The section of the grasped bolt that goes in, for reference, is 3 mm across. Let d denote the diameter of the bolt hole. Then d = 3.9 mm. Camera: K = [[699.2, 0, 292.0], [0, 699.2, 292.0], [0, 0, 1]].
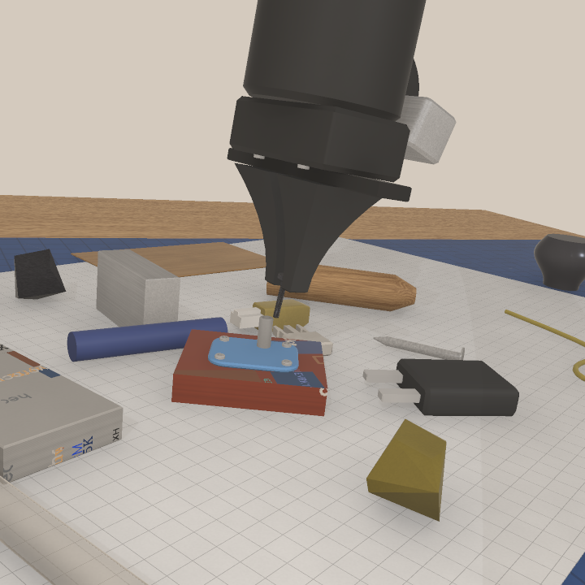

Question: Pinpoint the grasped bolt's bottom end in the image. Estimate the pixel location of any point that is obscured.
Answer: (275, 317)

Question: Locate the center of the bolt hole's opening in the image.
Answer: (266, 317)

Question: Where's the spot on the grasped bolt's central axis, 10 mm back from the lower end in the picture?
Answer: (280, 297)

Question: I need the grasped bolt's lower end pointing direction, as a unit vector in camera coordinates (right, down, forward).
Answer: [-0.23, 0.94, 0.27]

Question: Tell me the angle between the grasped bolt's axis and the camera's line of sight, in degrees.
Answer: 72

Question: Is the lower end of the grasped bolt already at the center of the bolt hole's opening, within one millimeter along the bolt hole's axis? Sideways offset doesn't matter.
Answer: yes

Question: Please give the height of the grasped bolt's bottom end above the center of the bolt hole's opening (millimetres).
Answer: 0.3

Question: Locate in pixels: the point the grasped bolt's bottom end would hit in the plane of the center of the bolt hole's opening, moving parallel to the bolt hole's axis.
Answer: (275, 317)

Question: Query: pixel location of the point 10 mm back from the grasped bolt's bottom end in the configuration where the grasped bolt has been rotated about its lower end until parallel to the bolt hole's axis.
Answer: (277, 296)

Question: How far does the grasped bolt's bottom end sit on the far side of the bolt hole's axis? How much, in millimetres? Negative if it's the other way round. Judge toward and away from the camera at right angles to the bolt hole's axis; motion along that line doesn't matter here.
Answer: 0.7

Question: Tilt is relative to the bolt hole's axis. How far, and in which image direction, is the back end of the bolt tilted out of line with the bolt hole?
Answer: 7° to the right

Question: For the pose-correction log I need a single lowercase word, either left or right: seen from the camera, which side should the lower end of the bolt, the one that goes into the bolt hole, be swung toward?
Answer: right
